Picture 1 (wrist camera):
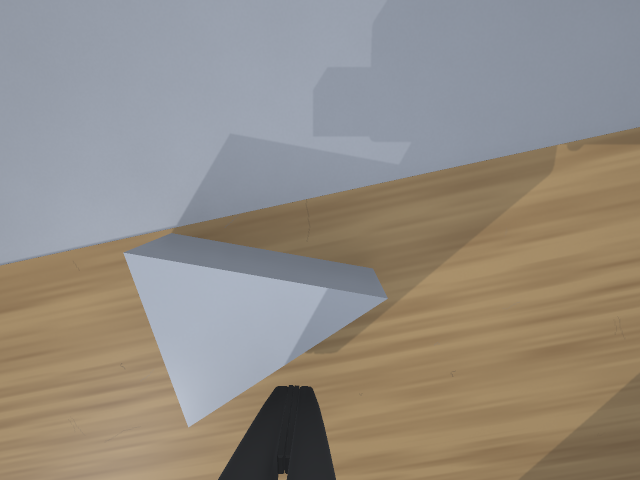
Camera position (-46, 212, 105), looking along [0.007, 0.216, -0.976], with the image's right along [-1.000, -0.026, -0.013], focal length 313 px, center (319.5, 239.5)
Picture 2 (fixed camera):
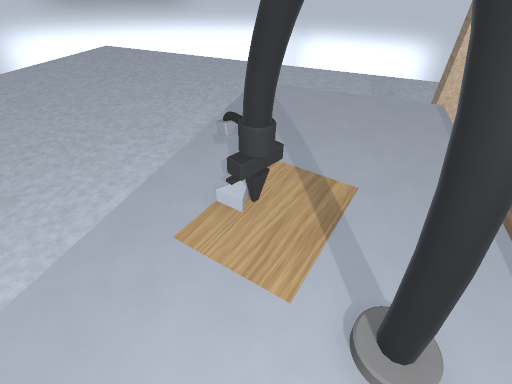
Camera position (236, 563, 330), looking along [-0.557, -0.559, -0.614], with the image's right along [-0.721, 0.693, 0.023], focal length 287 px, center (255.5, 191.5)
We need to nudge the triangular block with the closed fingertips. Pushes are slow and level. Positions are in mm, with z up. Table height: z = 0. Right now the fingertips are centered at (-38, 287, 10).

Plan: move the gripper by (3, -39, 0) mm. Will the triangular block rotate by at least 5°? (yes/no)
yes

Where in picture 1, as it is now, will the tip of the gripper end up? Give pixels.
(287, 285)
